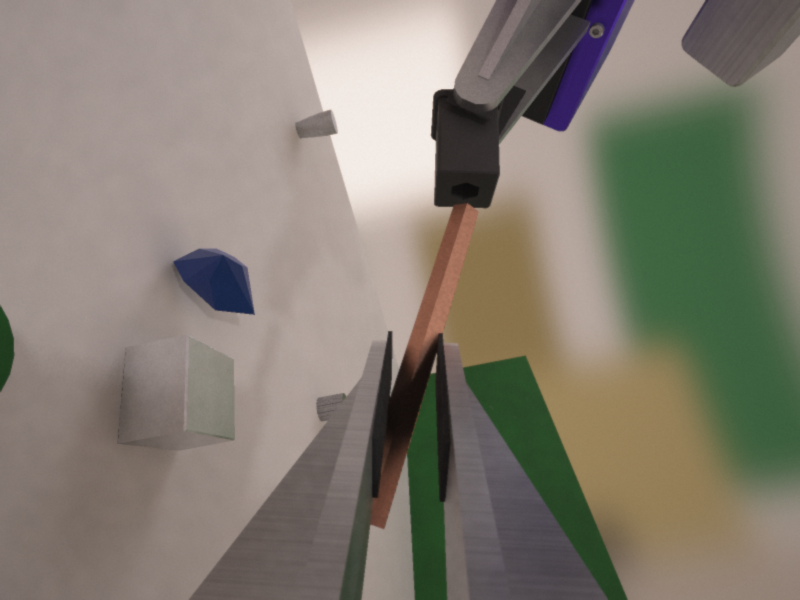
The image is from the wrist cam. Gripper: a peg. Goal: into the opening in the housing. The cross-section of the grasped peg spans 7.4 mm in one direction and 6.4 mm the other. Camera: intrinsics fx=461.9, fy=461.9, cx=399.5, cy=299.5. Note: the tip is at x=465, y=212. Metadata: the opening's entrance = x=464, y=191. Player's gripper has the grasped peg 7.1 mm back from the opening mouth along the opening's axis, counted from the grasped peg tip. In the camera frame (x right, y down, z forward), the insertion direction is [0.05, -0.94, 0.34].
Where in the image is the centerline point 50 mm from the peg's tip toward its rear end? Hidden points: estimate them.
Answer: x=406, y=398
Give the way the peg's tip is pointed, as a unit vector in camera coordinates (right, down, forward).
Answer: [0.30, -0.85, 0.44]
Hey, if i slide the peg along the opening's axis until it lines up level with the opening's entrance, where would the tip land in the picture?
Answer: x=465, y=188
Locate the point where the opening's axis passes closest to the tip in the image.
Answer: x=464, y=215
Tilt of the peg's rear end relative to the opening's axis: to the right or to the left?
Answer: Left
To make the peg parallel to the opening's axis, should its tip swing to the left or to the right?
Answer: Left
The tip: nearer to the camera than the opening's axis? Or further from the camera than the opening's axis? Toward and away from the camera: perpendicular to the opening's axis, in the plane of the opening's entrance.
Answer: Nearer
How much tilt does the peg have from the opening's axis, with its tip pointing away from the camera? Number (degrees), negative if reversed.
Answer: +9
